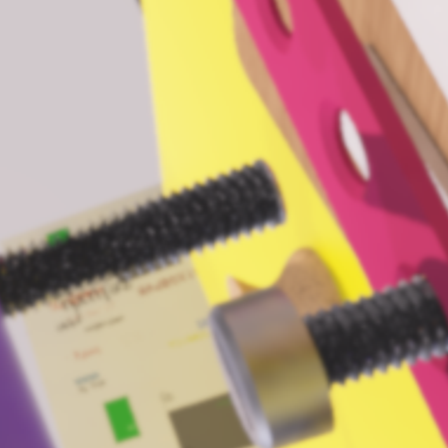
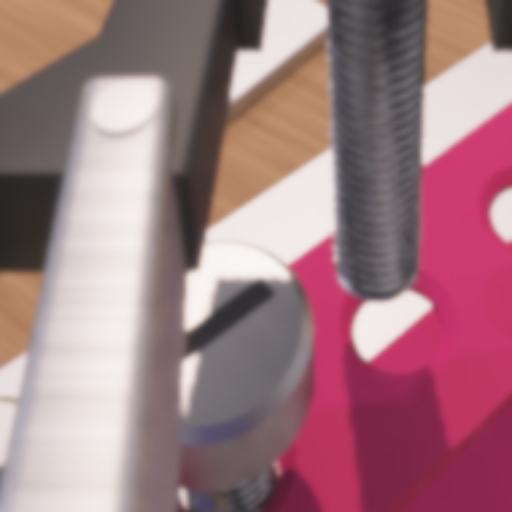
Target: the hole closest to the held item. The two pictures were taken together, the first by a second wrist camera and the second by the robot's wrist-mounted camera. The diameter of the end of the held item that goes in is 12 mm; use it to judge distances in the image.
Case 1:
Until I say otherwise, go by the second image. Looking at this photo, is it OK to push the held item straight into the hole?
Not yet. Shift the held item 3.0 mm right and 1.0 mm towards the camera. Then slide it straight in.
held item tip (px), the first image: (273, 191)
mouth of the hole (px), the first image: (342, 150)
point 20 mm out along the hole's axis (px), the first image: (215, 195)
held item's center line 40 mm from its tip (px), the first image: (34, 275)
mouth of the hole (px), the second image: (398, 321)
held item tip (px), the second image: (377, 264)
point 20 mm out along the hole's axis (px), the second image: (400, 229)
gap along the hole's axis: 11.1 mm
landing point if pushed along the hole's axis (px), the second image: (377, 313)
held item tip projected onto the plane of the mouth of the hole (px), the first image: (343, 166)
